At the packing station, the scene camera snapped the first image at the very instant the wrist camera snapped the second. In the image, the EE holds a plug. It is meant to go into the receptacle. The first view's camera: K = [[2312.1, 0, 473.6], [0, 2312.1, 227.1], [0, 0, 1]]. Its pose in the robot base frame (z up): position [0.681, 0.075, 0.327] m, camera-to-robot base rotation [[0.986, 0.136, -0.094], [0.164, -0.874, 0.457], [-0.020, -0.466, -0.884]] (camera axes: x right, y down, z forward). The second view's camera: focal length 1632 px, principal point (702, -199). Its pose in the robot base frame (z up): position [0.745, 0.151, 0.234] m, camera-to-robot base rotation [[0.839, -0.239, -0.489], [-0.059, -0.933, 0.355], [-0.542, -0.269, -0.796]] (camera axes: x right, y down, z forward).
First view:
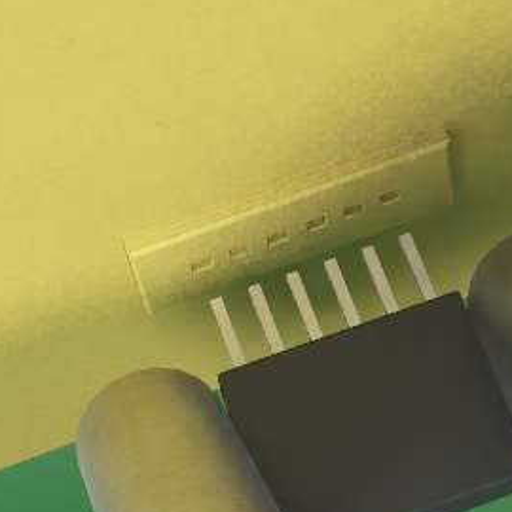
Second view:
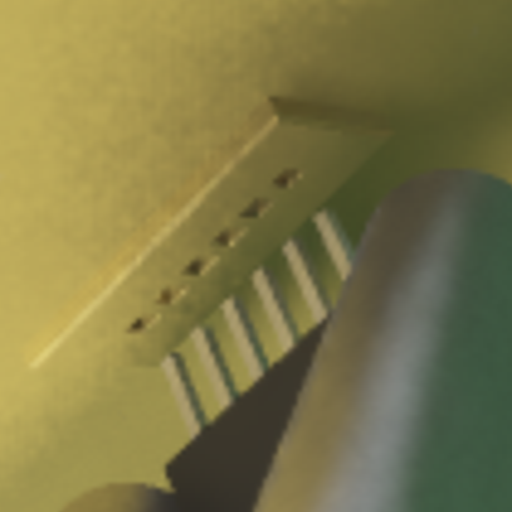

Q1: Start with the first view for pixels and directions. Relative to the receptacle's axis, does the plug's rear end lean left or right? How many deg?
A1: Left, 1 degree

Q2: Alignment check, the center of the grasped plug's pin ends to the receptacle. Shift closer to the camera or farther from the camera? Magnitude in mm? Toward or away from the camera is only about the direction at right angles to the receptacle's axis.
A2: Closer, 1.8 mm

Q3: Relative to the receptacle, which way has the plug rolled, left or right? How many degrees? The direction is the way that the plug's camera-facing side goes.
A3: Right, 1 degree

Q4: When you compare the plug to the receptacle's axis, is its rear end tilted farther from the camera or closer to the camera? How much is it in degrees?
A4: Farther, 3 degrees

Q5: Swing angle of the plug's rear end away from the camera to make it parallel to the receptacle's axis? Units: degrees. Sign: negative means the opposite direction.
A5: -3
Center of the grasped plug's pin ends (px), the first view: (310, 268)
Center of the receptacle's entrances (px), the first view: (297, 231)
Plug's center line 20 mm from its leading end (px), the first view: (390, 470)
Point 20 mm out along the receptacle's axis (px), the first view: (378, 426)
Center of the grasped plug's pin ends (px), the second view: (246, 286)
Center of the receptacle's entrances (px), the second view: (213, 252)
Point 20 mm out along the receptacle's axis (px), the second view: (309, 497)
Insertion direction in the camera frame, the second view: [-0.49, -0.67, 0.56]
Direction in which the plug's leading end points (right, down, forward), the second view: [-0.51, -0.69, 0.51]
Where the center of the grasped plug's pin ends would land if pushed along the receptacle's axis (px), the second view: (233, 254)
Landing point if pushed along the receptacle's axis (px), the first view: (299, 241)

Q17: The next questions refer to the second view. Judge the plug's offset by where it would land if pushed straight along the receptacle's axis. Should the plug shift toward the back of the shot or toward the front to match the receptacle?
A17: Toward the front

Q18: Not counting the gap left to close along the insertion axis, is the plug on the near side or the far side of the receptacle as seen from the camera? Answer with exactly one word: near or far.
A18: far
